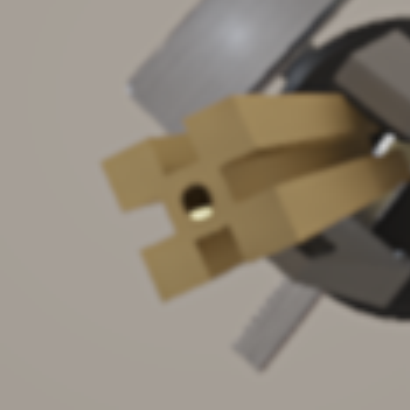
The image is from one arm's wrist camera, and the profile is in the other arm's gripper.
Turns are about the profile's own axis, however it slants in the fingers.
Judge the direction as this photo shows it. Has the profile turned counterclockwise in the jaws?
No
